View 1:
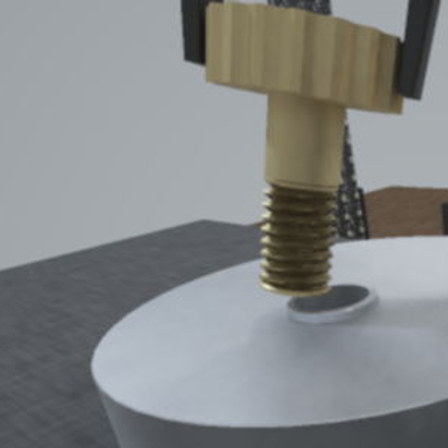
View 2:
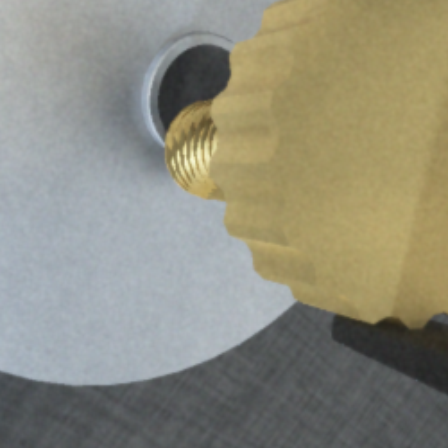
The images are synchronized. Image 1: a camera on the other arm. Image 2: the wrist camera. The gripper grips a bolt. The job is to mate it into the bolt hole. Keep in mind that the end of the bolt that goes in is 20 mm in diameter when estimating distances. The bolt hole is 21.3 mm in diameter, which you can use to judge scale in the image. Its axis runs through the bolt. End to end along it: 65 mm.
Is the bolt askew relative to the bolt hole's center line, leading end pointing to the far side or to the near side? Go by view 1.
near side

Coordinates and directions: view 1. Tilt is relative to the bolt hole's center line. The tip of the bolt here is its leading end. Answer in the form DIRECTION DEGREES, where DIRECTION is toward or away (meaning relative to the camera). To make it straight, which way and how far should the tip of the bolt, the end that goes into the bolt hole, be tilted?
away 2

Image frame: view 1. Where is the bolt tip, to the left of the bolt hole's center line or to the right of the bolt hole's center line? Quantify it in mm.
10 mm left

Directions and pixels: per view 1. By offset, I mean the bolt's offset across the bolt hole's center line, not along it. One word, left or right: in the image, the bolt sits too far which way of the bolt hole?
left

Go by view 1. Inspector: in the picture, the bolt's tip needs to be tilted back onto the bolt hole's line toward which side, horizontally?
Right

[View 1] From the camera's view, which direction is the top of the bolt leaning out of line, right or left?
Right

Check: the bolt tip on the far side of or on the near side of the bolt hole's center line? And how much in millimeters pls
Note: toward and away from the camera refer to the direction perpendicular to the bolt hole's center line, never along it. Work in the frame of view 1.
3 mm to the far side
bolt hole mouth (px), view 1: [332, 296]
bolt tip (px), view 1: [294, 288]
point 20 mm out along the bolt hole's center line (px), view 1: [319, 226]
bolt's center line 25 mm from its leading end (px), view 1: [301, 197]
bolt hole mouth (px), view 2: [204, 97]
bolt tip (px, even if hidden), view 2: [206, 150]
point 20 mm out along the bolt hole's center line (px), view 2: [261, 117]
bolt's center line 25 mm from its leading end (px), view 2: [269, 149]
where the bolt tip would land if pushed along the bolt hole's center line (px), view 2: [198, 146]
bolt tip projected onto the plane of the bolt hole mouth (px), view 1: [297, 299]
